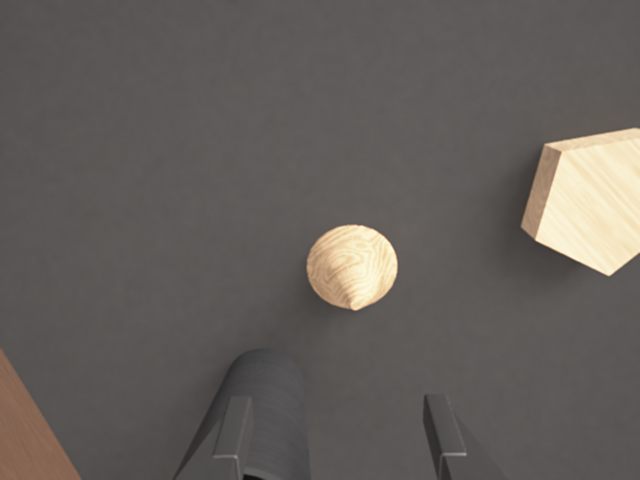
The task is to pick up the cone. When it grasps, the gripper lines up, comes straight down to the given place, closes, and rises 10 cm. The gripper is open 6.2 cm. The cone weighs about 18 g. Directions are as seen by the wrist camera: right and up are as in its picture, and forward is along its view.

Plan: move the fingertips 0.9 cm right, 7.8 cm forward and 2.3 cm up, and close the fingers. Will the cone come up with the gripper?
No.

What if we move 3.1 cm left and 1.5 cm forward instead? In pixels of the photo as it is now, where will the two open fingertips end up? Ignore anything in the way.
(179, 397) and (335, 395)

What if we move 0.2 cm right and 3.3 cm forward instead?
(267, 384) and (411, 382)
